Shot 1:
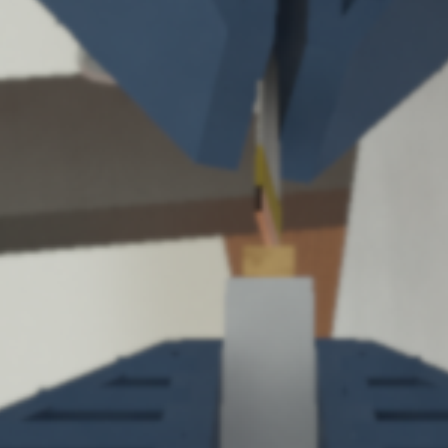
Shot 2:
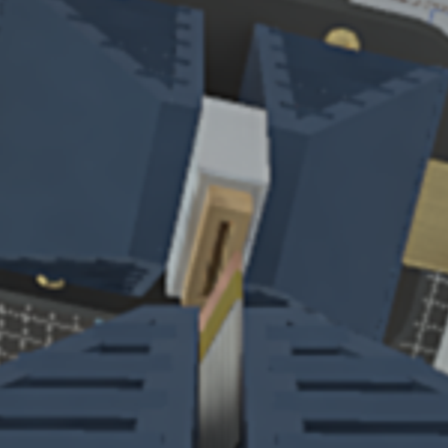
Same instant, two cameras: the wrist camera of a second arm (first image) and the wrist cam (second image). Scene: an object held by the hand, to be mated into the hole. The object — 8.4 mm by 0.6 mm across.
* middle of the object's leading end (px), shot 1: [268, 244]
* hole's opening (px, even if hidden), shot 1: [268, 295]
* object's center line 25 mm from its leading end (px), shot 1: [268, 85]
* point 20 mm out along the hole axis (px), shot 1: [268, 155]
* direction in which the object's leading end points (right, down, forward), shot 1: [0.00, 0.78, -0.63]
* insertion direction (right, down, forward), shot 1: [0.00, 0.78, -0.63]
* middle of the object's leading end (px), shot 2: [219, 286]
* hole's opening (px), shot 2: [216, 261]
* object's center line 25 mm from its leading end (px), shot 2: [217, 424]
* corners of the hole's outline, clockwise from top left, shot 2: [220, 222], [231, 224], [211, 300], [201, 297]
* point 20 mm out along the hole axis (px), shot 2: [214, 359]
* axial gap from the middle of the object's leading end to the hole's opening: 9.0 mm
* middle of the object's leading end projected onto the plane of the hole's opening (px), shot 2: [220, 245]
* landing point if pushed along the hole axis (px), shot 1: [268, 310]
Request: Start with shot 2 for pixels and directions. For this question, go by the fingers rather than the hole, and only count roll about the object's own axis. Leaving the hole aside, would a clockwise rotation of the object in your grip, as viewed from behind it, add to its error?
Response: Yes
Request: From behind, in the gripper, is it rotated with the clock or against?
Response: with
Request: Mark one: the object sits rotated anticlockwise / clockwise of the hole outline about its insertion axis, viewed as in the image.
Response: clockwise
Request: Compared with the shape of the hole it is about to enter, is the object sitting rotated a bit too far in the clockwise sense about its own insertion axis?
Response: Yes
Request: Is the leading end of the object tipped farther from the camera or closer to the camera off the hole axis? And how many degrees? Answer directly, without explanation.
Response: 0 degrees
